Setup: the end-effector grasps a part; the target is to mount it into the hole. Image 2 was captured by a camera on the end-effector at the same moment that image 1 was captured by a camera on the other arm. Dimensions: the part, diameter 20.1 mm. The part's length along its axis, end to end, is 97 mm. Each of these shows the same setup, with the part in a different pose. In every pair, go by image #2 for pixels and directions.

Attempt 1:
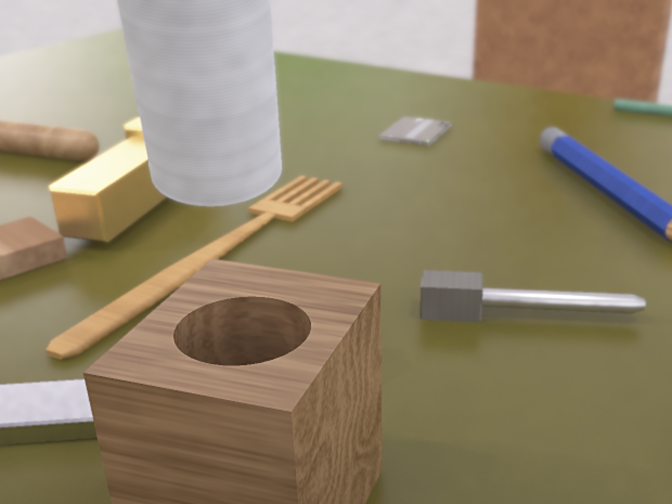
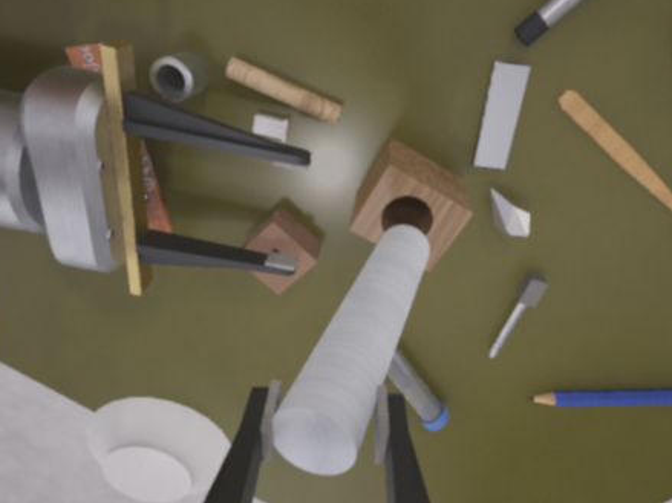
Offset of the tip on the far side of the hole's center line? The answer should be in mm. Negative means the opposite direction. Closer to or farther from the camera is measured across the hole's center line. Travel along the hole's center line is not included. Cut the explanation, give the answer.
-1.7

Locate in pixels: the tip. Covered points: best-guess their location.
x=404, y=248

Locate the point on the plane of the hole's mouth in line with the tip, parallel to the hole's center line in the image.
x=403, y=217

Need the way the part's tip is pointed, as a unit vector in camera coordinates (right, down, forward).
[0.25, -0.45, 0.85]

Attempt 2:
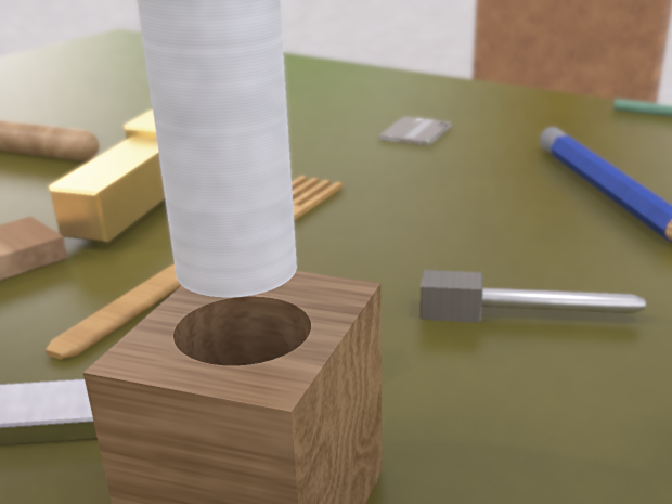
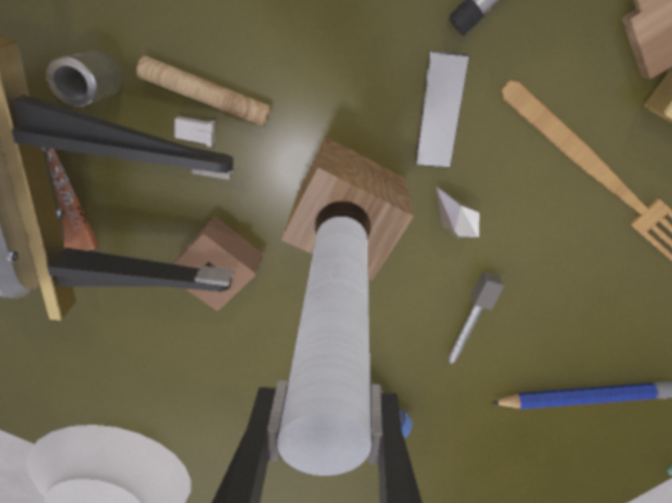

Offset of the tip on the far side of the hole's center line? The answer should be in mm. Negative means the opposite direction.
0.0

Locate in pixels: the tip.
x=341, y=239

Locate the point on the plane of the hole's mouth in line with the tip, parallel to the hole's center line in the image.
x=342, y=227

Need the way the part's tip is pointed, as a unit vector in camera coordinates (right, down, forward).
[-0.03, -0.50, 0.87]

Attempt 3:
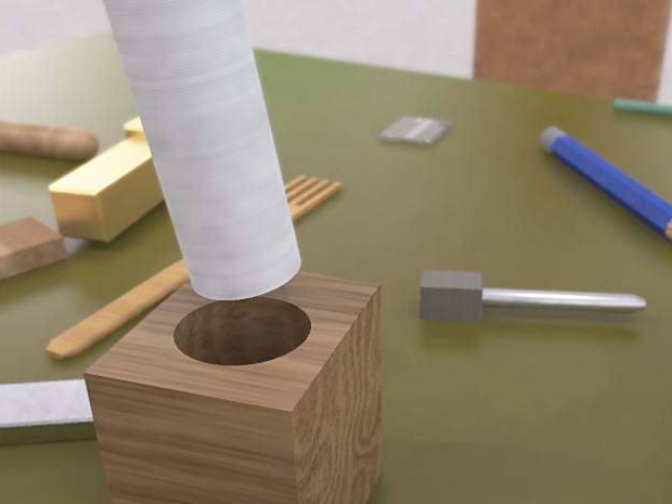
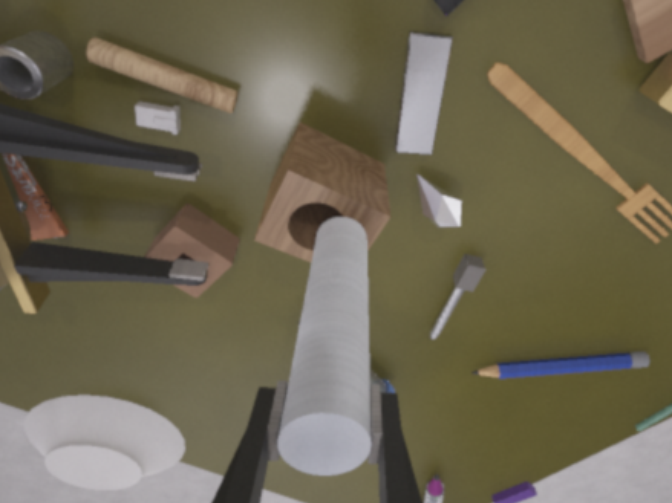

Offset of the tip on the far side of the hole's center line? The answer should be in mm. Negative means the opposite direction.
0.6

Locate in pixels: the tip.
x=341, y=239

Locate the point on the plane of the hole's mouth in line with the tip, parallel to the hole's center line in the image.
x=342, y=230

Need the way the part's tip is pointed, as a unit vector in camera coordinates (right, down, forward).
[-0.03, -0.50, 0.87]

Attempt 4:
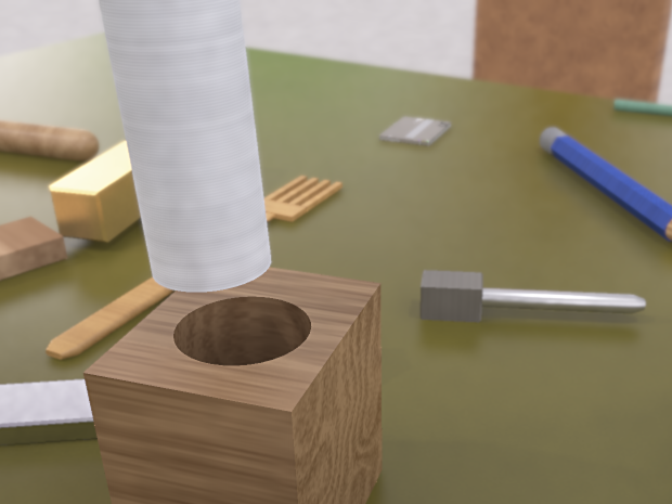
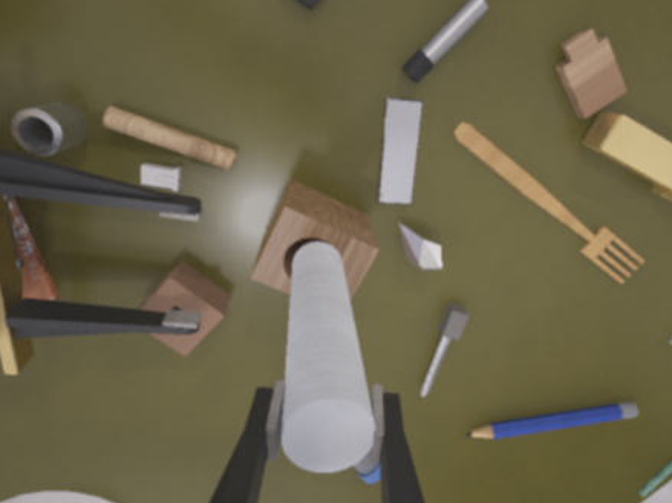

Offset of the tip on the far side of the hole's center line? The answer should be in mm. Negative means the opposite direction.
-4.3

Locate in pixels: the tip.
x=317, y=265

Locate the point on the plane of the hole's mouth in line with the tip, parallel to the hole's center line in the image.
x=317, y=254

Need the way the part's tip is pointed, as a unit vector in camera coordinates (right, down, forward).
[-0.15, -0.37, 0.92]

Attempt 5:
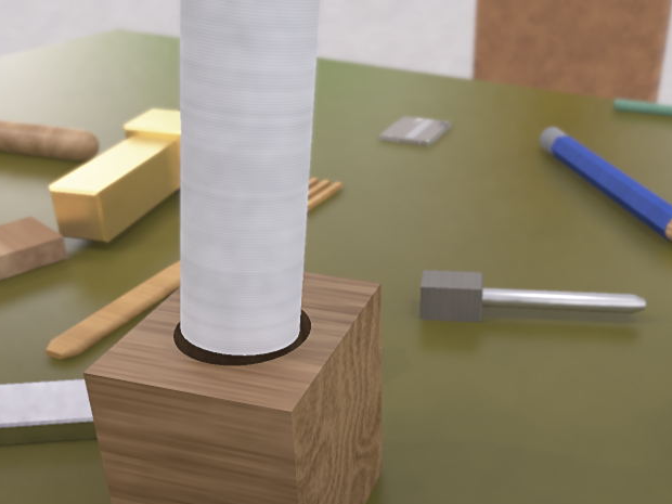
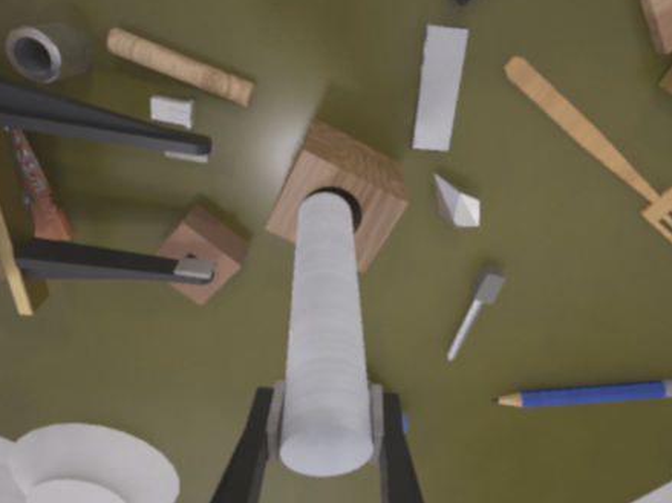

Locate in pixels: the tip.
x=325, y=215

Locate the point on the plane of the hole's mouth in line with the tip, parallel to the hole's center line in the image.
x=325, y=214

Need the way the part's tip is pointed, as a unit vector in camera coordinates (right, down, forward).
[-0.10, -0.61, 0.79]
